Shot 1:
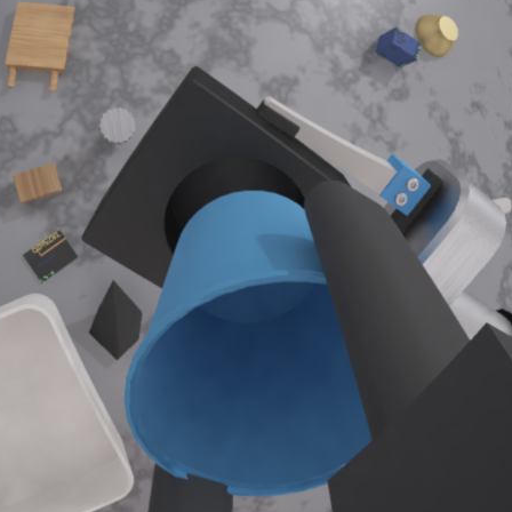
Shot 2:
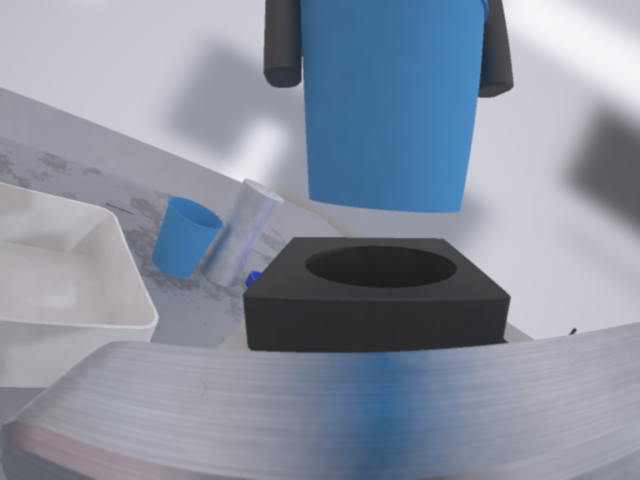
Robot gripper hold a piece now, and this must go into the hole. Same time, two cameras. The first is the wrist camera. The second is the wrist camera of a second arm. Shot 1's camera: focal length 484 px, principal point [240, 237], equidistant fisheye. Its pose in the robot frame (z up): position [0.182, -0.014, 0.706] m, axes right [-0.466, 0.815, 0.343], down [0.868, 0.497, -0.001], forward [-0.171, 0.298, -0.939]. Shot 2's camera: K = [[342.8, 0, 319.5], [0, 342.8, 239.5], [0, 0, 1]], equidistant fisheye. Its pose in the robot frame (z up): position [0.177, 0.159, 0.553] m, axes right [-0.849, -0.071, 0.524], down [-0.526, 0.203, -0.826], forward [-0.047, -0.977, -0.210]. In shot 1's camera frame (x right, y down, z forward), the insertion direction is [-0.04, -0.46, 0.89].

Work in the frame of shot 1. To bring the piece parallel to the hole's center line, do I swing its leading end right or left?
Right

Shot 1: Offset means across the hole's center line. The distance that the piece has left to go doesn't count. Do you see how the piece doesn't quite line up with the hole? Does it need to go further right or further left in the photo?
It needs to go further left.

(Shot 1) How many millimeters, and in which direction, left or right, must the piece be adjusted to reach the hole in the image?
3.7 mm, left

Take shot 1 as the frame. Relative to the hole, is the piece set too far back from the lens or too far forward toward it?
Too far back from the lens, 2.8 mm.

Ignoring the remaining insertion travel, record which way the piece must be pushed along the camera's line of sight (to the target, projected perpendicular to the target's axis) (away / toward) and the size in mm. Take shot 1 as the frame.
Toward, 2.8 mm

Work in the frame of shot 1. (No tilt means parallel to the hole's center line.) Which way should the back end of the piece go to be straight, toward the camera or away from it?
Away from the camera, by 3°.

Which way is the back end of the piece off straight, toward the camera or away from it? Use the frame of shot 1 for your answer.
Toward the camera, by 3°.
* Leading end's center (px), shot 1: [250, 261]
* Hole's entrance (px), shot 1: [236, 226]
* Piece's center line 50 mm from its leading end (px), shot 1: [268, 351]
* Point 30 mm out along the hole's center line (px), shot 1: [240, 267]
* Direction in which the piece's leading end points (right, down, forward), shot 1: [-0.07, -0.42, 0.91]
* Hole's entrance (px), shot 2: [380, 262]
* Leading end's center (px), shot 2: [384, 202]
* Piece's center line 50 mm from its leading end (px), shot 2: [391, 60]
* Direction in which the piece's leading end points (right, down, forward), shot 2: [-0.05, 0.98, 0.20]
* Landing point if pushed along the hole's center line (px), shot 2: [383, 265]
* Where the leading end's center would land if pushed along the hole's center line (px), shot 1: [247, 232]

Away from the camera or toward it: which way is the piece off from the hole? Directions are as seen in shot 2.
toward

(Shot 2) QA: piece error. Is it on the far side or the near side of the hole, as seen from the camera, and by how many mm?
Near side, 4.5 mm
